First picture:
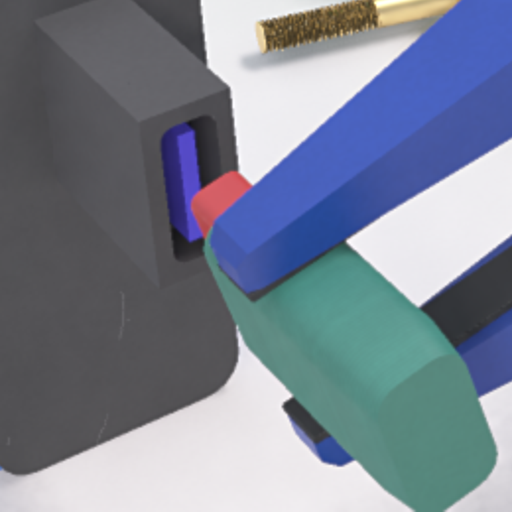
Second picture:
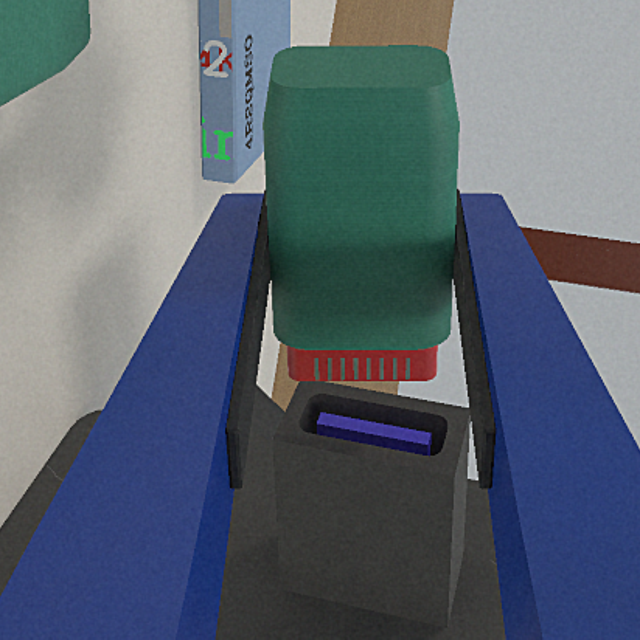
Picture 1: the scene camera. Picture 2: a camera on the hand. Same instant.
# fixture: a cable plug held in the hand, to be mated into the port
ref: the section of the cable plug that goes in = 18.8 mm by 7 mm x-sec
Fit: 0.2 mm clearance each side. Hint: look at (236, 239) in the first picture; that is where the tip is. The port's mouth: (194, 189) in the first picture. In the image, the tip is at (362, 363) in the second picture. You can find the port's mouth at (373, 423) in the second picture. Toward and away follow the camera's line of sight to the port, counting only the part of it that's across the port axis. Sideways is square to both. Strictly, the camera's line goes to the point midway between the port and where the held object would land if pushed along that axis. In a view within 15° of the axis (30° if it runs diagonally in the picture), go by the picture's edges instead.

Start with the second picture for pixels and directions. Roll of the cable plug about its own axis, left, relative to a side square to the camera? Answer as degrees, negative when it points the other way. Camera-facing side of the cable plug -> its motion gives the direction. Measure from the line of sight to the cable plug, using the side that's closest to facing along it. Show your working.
Across its tip, its midline runs from (288, 363) to (436, 363)
Square to the camera, that would run from (288, 364) to (436, 363)
So it's rolled about 0°
Answer: 0
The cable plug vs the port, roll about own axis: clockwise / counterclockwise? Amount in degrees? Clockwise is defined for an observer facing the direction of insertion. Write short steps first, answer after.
Across its tip, its midline runs from (288, 363) to (436, 363)
Matched to the port, that would run from (292, 351) to (434, 376)
So it's rolled about 15° counterclockwise
Answer: Counterclockwise, 15 deg
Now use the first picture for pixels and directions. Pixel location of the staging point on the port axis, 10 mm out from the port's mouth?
(236, 229)
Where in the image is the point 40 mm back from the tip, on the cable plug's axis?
(427, 425)
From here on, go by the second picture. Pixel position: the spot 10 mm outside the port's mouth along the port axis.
(373, 364)
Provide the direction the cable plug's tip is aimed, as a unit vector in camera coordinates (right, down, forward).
[0.00, 0.90, 0.44]
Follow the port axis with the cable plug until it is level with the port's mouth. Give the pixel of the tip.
(362, 421)
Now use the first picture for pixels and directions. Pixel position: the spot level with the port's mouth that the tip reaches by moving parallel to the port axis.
(196, 199)
